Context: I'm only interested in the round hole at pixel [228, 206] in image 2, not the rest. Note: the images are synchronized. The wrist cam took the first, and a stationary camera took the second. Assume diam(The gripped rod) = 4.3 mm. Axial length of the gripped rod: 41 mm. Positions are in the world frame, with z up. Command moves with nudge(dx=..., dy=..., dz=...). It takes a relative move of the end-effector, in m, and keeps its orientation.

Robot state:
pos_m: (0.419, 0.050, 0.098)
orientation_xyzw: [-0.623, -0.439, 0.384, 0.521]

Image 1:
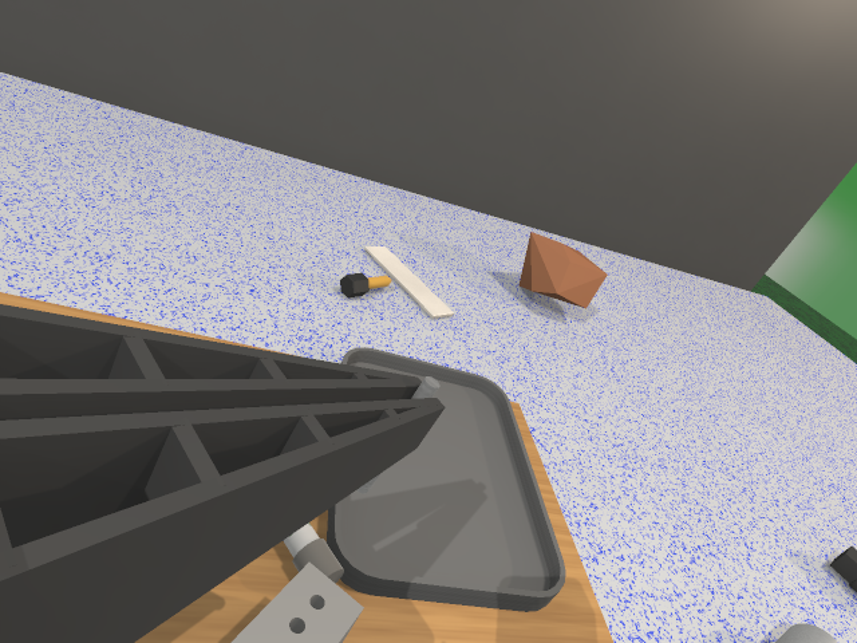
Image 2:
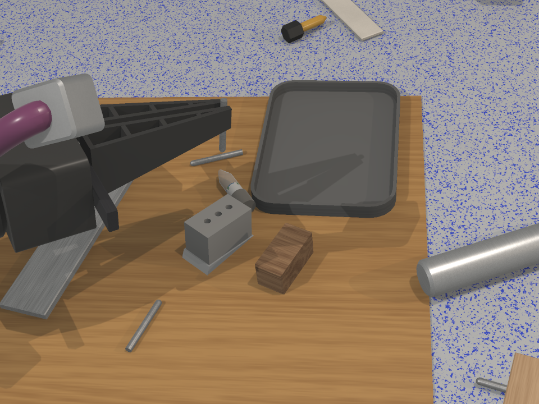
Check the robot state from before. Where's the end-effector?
(0.419, 0.050, 0.098)
